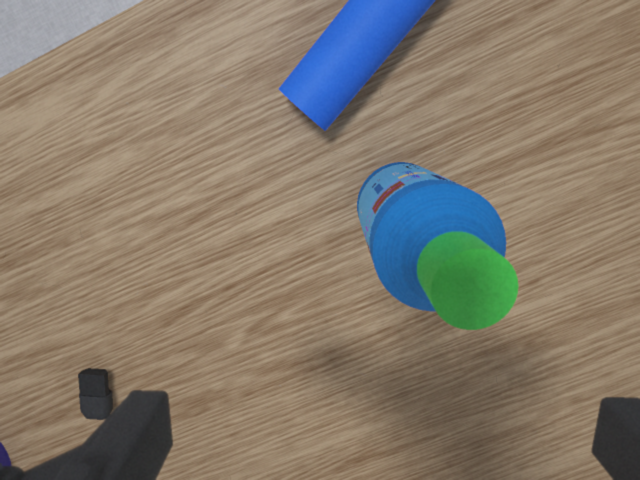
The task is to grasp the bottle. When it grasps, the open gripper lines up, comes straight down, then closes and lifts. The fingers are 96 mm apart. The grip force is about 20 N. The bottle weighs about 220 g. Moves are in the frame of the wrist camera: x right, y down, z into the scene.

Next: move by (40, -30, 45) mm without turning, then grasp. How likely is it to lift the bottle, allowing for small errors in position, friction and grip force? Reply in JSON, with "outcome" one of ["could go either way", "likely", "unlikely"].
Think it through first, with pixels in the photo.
Open fingertips: (336, 273) and (628, 276)
Their height above the table: 151 mm
Way in: clear.
The fingers overlap it by 5 mm from their tips.
Width at the pads: 27 mm
Once gripped, the pads press on it head-on.
Weight: about 220 g
Center of mass: (418, 226), 4 mm horizontally from the middle of where it's gripped
The pads can hold that.
Answer: {"outcome": "likely"}

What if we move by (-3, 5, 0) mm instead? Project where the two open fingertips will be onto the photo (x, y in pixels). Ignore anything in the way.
(156, 441) and (579, 448)

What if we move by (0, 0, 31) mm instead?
(206, 376) and (528, 380)
